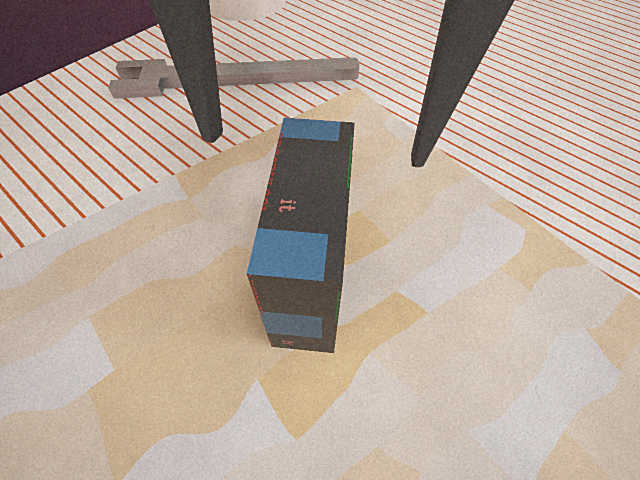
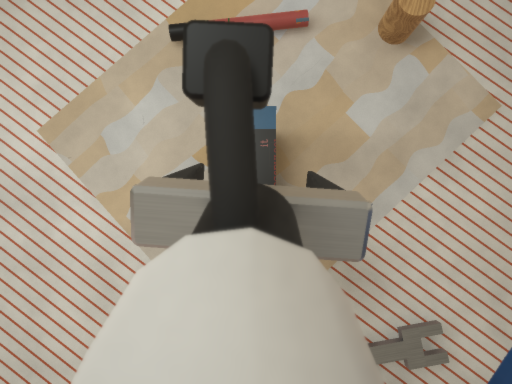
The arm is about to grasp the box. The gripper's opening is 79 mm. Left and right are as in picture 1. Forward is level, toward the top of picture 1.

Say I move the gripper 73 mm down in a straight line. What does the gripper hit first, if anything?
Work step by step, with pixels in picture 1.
Path of the gripper's tip: [312, 149] to [314, 245]
Height above the table: 84 mm to 11 mm
Nothing is in the way.
Answer: Nothing
